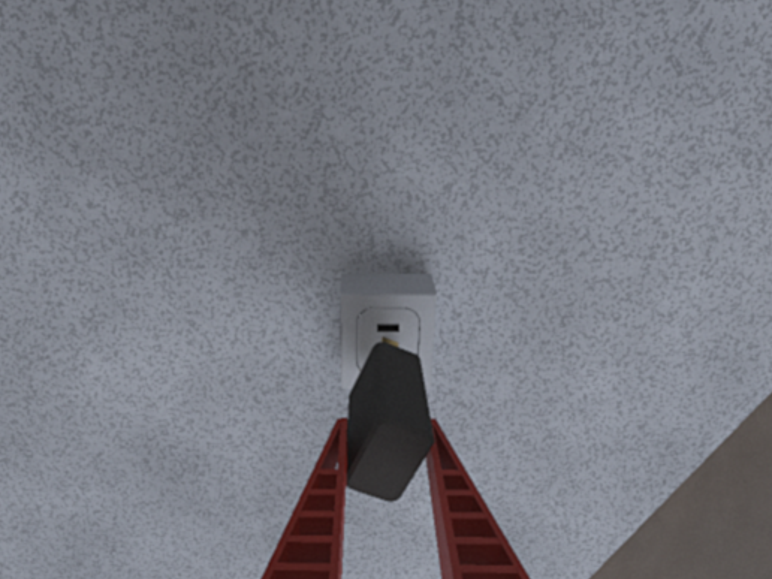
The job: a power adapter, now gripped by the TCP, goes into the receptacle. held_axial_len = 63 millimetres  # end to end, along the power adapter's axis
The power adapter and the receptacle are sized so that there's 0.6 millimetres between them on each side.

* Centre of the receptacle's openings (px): (387, 343)
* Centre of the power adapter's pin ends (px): (382, 354)
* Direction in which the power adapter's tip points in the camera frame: [0.02, -0.46, 0.89]
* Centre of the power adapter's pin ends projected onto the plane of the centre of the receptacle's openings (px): (382, 351)
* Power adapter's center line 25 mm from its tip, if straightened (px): (384, 390)
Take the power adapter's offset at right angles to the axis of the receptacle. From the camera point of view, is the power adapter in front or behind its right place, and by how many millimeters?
Behind, 3.6 mm
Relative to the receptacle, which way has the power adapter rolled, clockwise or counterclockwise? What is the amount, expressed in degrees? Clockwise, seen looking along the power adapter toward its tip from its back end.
24° clockwise
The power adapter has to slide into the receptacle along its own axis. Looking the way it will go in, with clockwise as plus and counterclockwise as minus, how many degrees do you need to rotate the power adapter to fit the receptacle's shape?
-24°
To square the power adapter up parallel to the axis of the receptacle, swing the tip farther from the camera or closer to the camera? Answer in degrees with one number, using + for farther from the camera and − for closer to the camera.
0
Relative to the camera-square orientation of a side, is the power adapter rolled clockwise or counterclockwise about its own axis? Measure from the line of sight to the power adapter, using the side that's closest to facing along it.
Clockwise
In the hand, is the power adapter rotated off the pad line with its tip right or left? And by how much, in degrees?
0°
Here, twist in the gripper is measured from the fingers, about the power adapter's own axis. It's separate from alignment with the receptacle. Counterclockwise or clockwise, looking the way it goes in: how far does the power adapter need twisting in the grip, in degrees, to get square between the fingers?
counterclockwise, 24 degrees
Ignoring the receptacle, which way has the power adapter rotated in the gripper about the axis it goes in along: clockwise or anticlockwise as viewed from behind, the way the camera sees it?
clockwise
